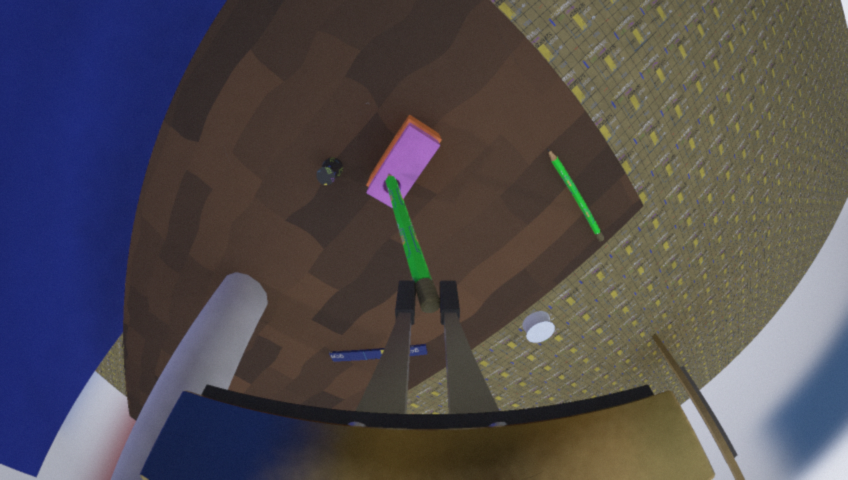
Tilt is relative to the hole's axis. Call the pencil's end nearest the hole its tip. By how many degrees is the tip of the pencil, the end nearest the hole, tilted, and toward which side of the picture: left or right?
11° to the left

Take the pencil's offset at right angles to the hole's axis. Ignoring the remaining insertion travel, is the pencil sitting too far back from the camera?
No.

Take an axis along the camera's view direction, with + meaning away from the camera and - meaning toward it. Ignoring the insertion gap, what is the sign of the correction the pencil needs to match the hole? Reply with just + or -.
+

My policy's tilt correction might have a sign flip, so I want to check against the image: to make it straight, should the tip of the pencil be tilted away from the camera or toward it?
The tip should be tilted away from the camera.

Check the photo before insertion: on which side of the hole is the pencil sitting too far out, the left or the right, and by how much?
The left, 4.5 mm

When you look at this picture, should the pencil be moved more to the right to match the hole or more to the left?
right
